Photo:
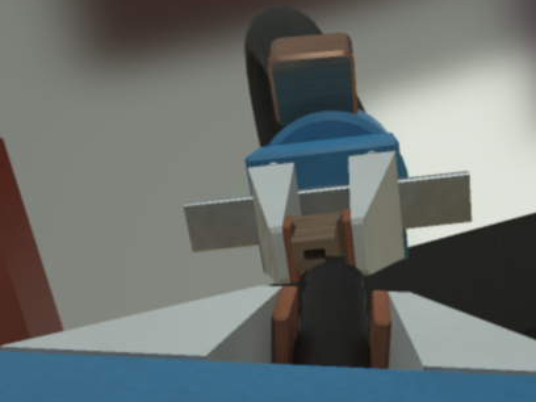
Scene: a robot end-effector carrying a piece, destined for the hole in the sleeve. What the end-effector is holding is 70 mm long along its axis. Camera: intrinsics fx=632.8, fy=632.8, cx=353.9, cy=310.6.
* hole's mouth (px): (314, 254)
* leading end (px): (336, 259)
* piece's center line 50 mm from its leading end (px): (332, 346)
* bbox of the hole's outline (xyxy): [302, 247, 326, 260]
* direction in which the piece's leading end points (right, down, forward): [-0.01, -0.35, 0.94]
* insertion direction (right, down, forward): [0.00, -0.34, 0.94]
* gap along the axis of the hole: 6 mm
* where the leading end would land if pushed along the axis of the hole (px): (336, 252)
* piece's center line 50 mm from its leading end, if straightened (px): (326, 343)
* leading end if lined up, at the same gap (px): (312, 261)

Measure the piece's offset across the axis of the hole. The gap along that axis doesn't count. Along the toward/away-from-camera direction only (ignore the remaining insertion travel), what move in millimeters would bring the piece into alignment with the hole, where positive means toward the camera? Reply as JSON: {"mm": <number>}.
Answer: {"mm": -2}

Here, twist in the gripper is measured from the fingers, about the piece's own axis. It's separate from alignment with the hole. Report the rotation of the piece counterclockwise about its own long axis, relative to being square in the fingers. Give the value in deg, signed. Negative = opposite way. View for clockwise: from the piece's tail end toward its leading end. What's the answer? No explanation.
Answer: 0

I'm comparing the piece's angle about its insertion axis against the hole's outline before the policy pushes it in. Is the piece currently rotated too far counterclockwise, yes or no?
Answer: No.

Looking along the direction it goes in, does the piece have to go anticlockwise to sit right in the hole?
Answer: Yes

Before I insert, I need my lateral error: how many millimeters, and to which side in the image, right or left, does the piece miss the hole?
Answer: 5 mm, right

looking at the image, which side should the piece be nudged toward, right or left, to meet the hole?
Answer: left
